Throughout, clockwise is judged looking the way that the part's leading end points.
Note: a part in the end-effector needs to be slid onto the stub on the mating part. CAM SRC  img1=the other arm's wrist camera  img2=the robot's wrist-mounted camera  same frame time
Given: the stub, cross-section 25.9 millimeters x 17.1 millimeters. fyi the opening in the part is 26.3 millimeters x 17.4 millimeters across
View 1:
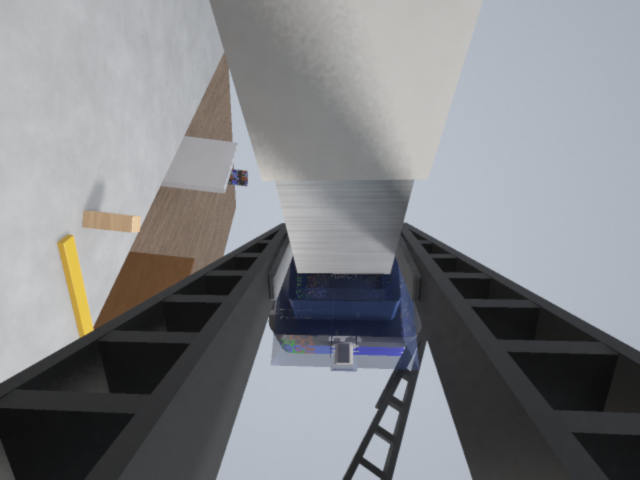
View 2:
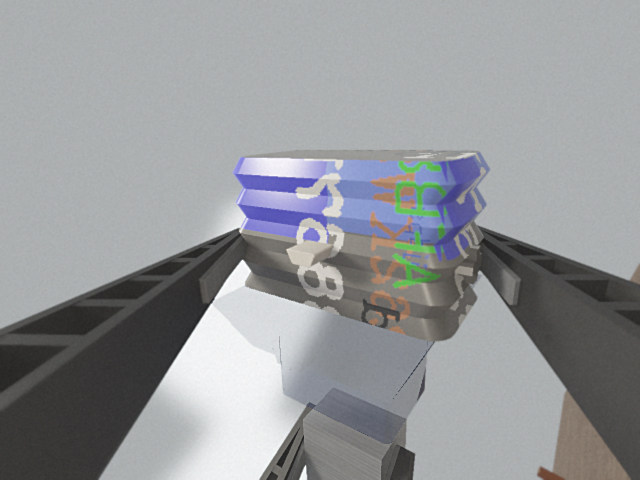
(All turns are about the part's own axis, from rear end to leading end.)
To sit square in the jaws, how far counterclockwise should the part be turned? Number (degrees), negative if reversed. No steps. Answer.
30
